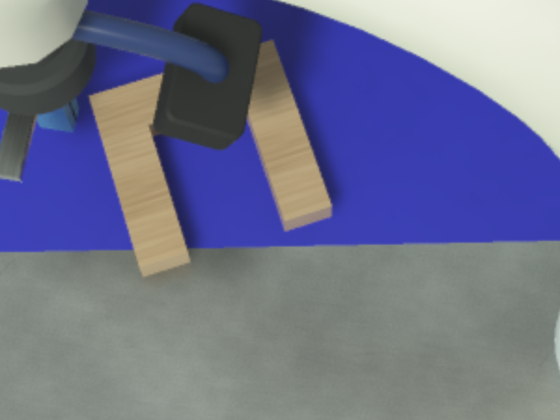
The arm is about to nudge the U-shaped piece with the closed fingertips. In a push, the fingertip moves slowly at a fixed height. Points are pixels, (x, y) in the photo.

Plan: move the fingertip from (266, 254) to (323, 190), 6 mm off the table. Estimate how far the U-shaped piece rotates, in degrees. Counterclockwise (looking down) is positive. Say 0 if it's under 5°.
21
